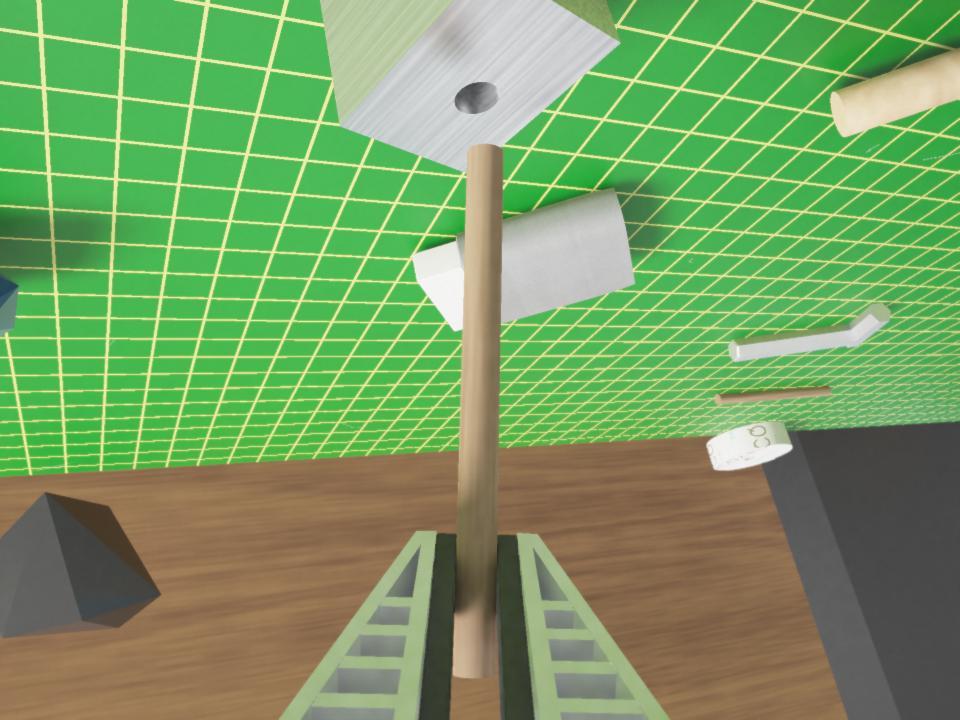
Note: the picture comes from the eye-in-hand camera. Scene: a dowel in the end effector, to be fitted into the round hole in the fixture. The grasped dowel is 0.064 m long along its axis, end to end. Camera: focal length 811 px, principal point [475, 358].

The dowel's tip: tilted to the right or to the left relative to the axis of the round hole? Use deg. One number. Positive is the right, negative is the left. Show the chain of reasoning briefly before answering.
Tip at [485, 152]
50 mm back along its center line: [476, 549]
If it were straight, that would be at [577, 534]
The difference has a component of 105.9 px to the left
At about 9.02 px/mm, that's 105.9 / 9.02 = 11.7 mm
Its tail end leans asin(11.7 / 50) = 14° that way, so its tip points to the right
Answer: 14

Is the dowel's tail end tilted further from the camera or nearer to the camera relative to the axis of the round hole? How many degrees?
9° further

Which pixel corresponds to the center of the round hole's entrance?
[476, 98]

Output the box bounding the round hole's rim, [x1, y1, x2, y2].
[454, 81, 499, 114]

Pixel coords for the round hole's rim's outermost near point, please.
[473, 82]

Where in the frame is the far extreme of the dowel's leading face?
[488, 160]

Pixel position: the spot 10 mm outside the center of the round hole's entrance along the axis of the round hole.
[491, 158]

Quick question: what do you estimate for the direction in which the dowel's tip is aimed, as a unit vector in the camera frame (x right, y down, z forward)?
[0.02, -0.98, 0.22]

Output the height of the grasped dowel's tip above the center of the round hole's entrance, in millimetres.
9.1

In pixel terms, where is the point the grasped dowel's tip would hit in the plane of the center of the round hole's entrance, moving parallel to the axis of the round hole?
[472, 97]
